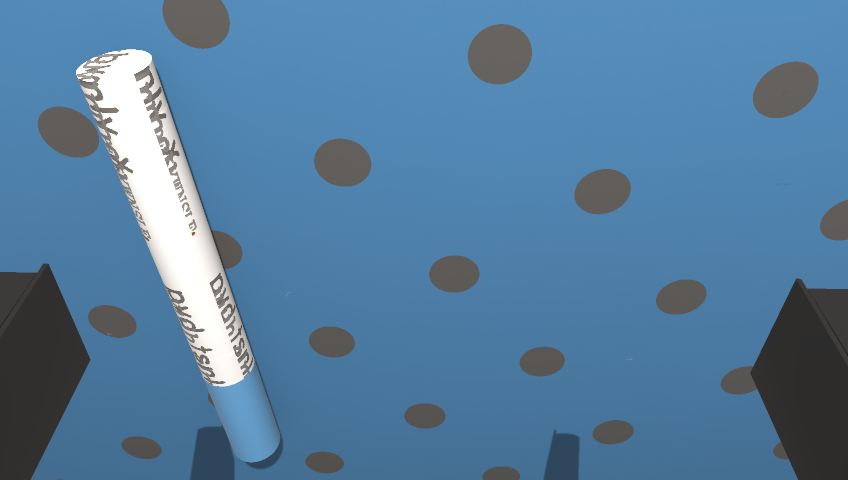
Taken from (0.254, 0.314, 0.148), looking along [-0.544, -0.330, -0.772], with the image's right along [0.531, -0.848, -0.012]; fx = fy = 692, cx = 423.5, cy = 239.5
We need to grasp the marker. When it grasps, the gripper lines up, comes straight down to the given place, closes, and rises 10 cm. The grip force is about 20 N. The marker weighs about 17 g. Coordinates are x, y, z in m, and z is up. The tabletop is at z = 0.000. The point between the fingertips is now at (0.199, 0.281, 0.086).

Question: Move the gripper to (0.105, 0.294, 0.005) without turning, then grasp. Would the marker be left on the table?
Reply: No

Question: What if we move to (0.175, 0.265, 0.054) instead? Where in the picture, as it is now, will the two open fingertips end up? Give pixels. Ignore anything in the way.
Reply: (191, 303) and (664, 313)

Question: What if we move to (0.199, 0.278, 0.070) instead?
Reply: (130, 244) and (742, 256)
